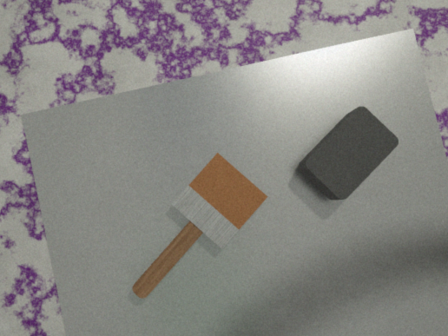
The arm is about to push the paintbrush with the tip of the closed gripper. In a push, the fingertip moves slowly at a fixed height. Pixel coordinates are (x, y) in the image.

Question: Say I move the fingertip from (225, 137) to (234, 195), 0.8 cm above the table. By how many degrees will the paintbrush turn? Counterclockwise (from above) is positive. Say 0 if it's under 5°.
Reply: -15
